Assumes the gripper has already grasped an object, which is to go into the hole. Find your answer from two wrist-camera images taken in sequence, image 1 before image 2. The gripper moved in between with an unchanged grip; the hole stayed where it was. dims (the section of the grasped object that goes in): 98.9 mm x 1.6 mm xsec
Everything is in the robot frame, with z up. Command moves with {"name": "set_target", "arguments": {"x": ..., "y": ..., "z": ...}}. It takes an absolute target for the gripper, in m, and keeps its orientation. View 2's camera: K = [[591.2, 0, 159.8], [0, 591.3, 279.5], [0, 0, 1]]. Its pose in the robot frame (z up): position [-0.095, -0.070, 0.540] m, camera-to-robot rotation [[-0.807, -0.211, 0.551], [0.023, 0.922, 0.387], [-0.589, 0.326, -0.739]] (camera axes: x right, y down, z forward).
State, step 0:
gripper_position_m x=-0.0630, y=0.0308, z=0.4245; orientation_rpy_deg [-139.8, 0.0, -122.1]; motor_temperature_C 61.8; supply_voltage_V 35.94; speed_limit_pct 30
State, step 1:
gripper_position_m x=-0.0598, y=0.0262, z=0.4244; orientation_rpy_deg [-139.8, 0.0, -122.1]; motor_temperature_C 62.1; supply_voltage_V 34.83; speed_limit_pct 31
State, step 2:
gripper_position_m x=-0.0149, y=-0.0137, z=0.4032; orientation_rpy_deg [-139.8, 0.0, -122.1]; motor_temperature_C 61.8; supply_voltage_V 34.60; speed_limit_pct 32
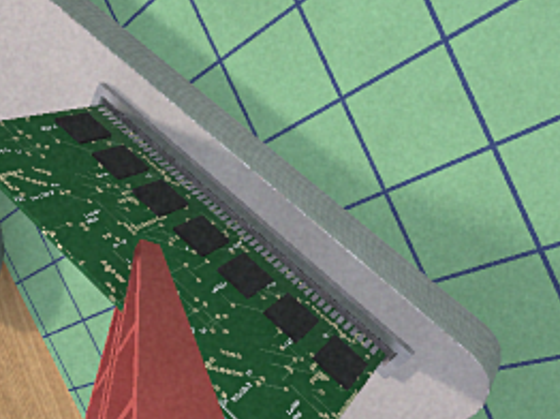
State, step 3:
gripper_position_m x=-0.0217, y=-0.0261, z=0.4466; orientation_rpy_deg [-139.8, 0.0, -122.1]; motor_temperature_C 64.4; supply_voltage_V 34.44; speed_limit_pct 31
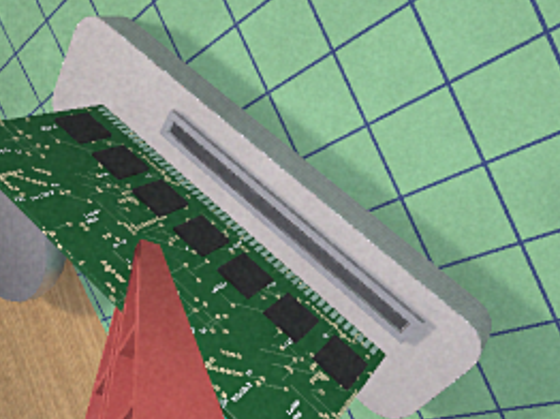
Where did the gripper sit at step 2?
x=-0.0149, y=-0.0137, z=0.4032
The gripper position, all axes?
x=-0.0217, y=-0.0261, z=0.4466
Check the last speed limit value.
31%
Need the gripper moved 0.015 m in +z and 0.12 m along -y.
{"name": "set_target", "arguments": {"x": -0.0217, "y": -0.1461, "z": 0.4616}}
